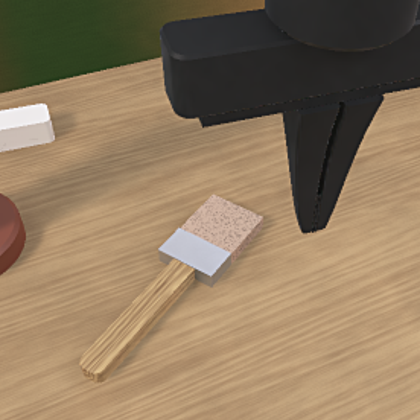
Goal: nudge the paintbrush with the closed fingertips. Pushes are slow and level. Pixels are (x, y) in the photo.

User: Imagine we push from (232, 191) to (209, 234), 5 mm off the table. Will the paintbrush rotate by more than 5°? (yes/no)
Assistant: no
